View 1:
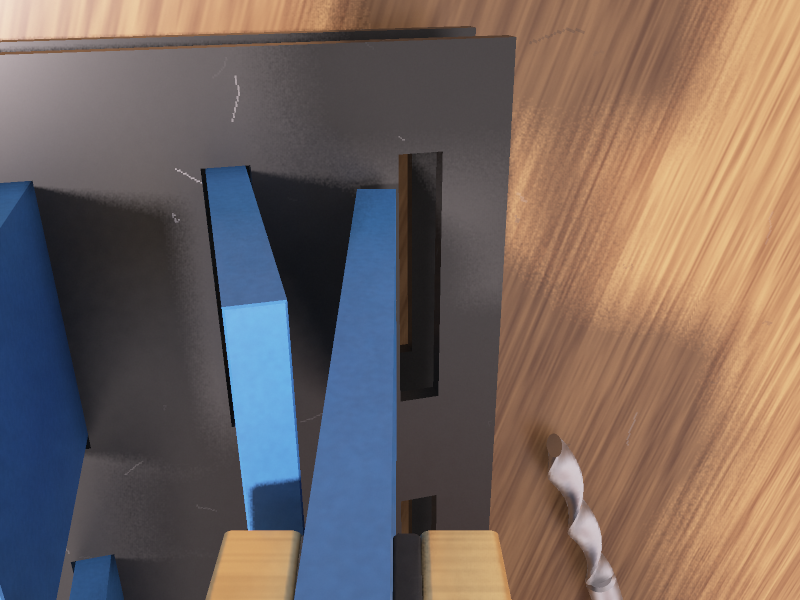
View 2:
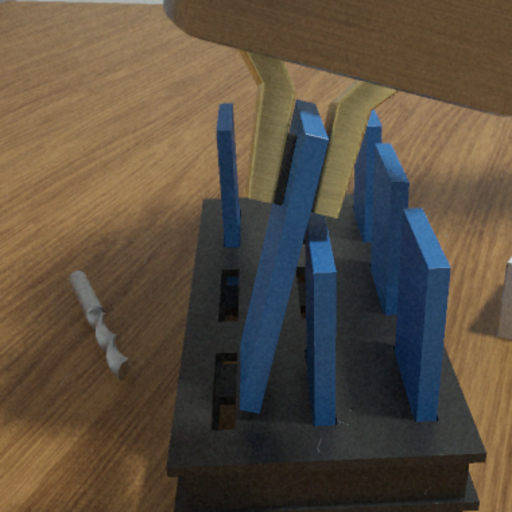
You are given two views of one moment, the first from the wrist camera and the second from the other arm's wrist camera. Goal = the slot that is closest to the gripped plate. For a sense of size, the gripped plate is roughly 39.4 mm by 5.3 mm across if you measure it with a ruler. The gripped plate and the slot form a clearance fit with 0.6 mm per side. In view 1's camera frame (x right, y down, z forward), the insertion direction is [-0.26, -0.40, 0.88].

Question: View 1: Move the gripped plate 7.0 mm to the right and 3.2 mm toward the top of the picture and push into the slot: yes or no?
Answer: No. Swing the gripped plate's rear end 15.0° to the right and 3.0° toward the top of the picture, pivoting on its tip. Then make that move, and guide it straight in.
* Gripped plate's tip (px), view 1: [378, 314]
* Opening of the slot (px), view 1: [420, 285]
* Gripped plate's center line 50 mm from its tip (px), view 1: [364, 580]
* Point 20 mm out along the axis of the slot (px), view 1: [464, 345]
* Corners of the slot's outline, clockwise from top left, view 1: [398, 154], [442, 151], [438, 395], [400, 401]
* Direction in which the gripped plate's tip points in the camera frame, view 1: [0.00, -0.46, 0.89]
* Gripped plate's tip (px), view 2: [249, 376]
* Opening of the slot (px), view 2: [224, 388]
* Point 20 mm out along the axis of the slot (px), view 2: [219, 325]
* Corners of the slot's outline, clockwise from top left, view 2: [215, 353], [237, 352], [235, 429], [210, 430]
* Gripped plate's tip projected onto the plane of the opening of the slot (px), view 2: [249, 381]
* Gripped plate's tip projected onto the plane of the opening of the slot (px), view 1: [375, 309]
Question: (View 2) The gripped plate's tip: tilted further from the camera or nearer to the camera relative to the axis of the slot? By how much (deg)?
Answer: Nearer, 2.2°
